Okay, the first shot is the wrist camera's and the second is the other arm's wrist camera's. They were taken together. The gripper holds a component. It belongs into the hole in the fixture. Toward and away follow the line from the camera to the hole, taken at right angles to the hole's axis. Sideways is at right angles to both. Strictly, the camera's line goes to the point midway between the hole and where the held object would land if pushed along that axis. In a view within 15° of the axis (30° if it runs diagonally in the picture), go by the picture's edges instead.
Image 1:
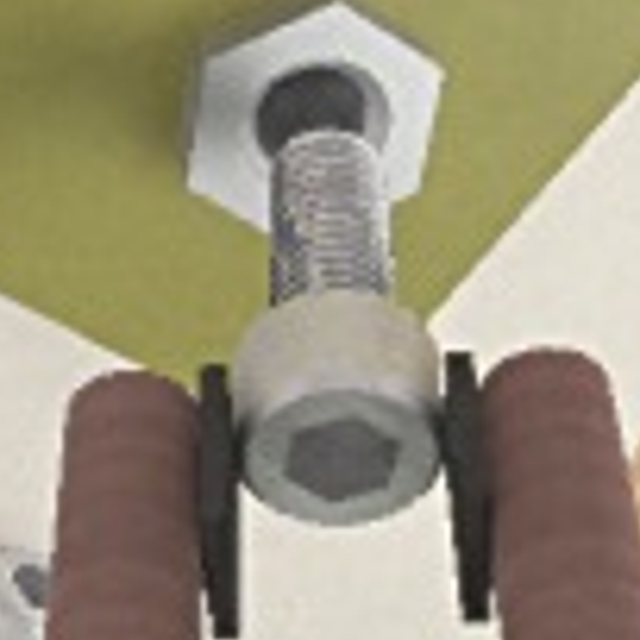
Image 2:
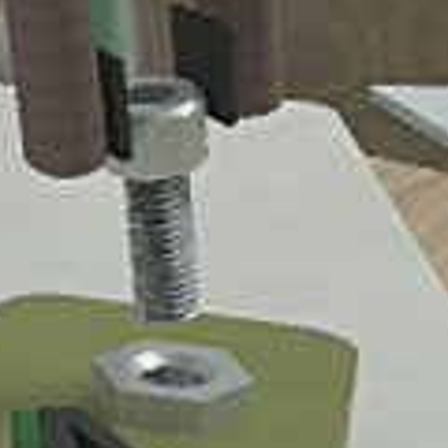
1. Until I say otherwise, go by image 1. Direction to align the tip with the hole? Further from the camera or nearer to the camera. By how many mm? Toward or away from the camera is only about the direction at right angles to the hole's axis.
1 mm further

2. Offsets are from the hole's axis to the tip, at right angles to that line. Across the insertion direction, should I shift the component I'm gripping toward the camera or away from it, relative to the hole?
I should shift it away from the camera.

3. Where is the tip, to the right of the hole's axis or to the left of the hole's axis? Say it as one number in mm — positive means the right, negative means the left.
-1

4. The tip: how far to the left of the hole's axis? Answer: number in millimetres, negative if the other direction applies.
+1

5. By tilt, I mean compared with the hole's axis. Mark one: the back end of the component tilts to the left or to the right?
left
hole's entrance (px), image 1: (315, 128)
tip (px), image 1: (326, 174)
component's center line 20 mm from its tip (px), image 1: (334, 325)
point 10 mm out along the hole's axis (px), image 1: (342, 185)
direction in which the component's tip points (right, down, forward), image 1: [-0.07, -0.58, 0.81]
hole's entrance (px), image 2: (173, 369)
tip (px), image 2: (167, 309)
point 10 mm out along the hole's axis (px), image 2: (178, 307)
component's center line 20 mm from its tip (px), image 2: (157, 189)
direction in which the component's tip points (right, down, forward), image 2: [0.14, 0.84, 0.53]
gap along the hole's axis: 9 mm
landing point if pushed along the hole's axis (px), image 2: (162, 367)
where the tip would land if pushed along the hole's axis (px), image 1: (301, 120)

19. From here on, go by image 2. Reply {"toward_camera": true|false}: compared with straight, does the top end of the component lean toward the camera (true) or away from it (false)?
{"toward_camera": true}

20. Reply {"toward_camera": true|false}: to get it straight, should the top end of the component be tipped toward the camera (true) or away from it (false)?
{"toward_camera": false}
